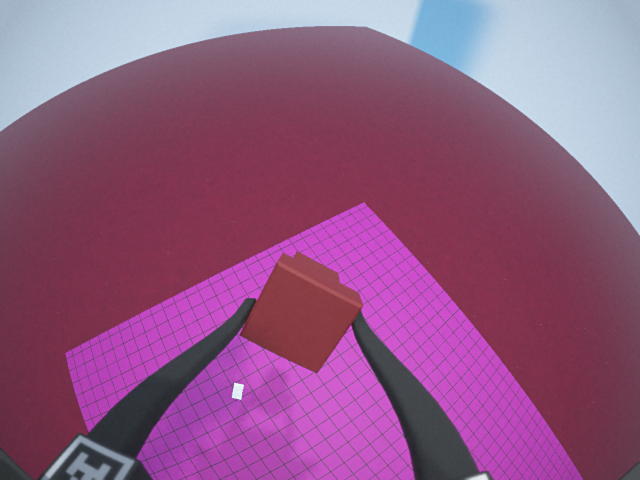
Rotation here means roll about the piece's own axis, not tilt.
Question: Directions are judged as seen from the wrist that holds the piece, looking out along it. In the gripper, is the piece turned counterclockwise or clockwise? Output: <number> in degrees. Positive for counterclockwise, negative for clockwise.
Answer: -29
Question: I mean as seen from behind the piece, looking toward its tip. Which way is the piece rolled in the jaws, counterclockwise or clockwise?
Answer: Clockwise
